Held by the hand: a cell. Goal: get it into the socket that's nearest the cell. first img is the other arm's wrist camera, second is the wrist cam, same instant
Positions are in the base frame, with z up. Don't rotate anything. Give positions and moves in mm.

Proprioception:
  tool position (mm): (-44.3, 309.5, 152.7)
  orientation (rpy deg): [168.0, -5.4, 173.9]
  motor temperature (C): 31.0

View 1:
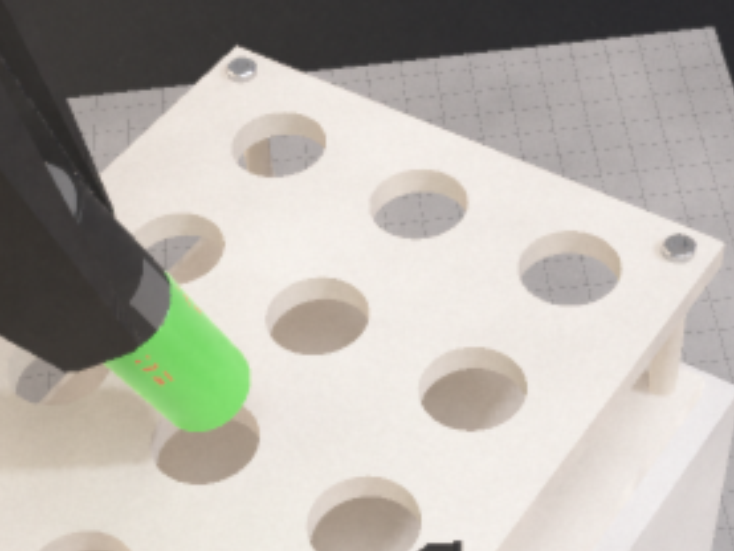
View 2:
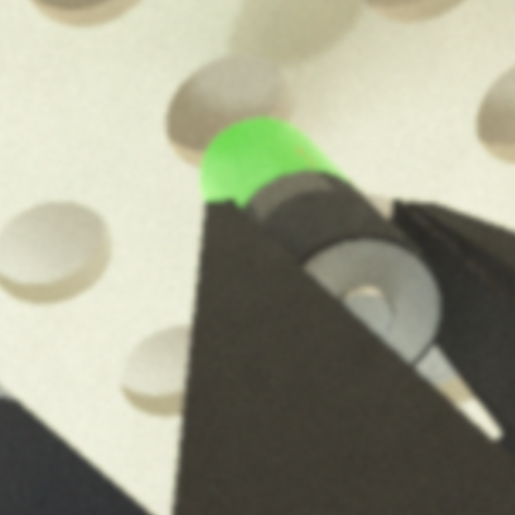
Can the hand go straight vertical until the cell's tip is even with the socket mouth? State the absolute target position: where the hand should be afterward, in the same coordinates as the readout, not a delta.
(-44.3, 309.5, 140.9)
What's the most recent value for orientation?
[168.0, -5.4, 173.9]
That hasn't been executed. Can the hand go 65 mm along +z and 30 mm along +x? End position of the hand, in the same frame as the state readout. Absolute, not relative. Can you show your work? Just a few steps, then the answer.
Now at (-44.3, 309.5, 152.7)
Move by (30.0, 0.0, 65.0)
x: -44.3 + 30.0 = -14.3
y: 309.5 + 0.0 = 309.5
z: 152.7 + 65.0 = 217.7
So: (-14.3, 309.5, 217.7)
